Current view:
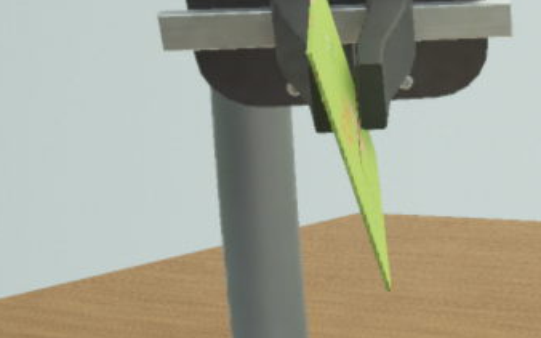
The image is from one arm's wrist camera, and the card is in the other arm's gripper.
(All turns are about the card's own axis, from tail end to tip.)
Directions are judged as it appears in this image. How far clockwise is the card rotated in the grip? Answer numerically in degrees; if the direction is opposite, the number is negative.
-11.4
